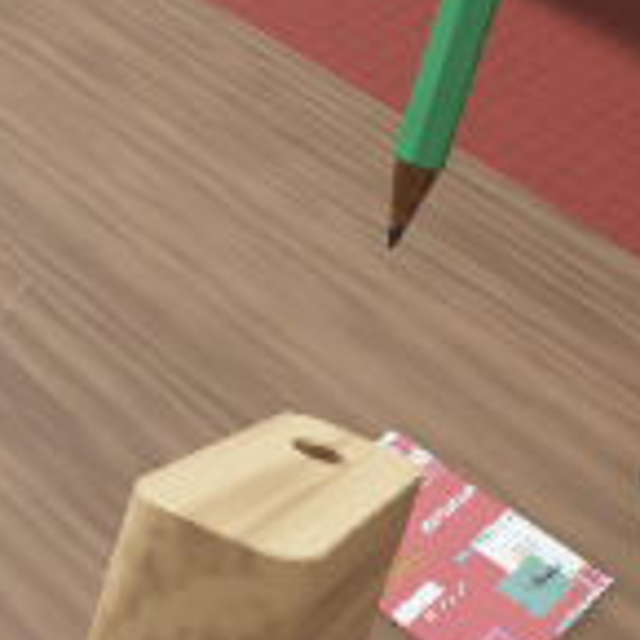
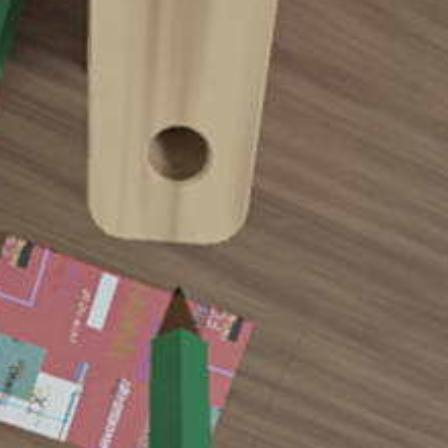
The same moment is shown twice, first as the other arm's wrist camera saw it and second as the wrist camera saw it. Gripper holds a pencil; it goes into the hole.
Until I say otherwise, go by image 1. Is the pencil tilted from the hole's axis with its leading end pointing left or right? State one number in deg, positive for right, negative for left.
+0.4
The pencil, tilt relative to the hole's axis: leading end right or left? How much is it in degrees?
Right, 0.4°
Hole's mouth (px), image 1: (324, 451)
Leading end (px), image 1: (390, 247)
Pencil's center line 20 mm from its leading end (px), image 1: (428, 131)
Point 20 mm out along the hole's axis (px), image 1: (360, 343)
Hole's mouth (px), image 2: (178, 156)
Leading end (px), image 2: (178, 288)
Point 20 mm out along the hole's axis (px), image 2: (177, 223)
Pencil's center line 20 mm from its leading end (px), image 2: (178, 378)
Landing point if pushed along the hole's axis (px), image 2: (178, 155)
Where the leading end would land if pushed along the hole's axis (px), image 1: (323, 451)
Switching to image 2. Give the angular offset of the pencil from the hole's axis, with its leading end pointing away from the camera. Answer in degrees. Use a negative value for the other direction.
-0.1
